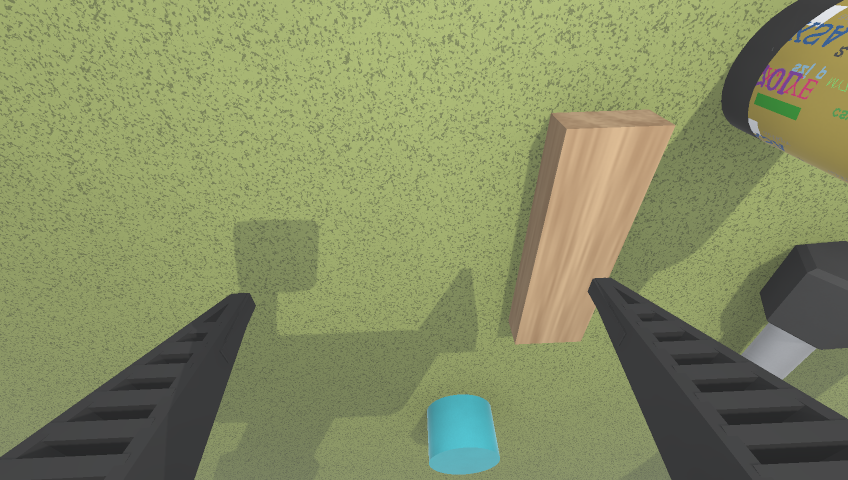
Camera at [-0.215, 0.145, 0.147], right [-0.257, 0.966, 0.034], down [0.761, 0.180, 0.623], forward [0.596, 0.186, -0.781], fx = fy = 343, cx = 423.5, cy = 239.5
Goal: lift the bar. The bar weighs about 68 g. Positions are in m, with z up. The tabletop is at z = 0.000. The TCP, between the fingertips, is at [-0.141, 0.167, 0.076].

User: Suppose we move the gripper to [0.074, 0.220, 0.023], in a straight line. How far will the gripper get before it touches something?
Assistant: About 0.218 m

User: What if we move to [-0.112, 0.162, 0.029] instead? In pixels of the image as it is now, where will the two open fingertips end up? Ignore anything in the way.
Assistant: [281, 262] and [503, 253]

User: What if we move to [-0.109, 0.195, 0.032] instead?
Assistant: [350, 283] and [565, 274]

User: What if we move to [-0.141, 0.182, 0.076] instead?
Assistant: [303, 306] and [631, 292]

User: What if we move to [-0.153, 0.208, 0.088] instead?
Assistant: [392, 325] and [757, 309]

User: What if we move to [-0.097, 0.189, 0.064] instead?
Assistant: [322, 354] and [565, 343]

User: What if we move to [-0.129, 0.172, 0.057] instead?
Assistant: [286, 285] and [561, 273]

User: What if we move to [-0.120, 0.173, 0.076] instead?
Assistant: [274, 342] and [571, 329]

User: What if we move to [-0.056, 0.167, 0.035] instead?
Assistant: [286, 345] and [473, 337]
